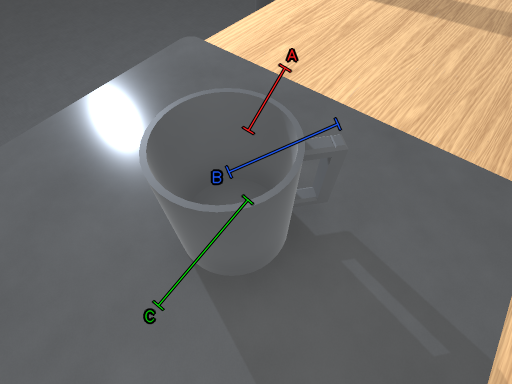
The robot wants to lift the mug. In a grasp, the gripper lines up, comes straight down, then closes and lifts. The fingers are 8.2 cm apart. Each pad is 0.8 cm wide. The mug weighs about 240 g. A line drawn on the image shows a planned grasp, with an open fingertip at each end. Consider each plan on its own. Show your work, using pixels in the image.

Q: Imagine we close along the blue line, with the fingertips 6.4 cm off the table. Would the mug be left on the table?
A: Open fingertips: (228, 172) and (337, 124)
Way in: clear.
The fingers overlap it by 2.8 cm from their tips.
Width at the pads: 0.4 cm
Once gripped, the pads press on it about 5° from head-on.
Weight: about 240 g
Center of mass: (239, 194), 3.5 cm horizontally from the middle of where it's gripped
The pads can hold that.
Answer: No.

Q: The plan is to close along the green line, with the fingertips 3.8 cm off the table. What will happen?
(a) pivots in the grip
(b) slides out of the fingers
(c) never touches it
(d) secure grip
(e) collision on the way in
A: Open fingertips: (158, 305) and (247, 199)
Way in: clear.
The fingers overlap it by 5.4 cm from their tips.
Width at the pads: 0.9 cm
Once gripped, the pads press on it about 5° from head-on.
Weight: about 240 g
Center of mass: (239, 194), 4.4 cm horizontally from the middle of where it's gripped
The pads can hold that.
Answer: d
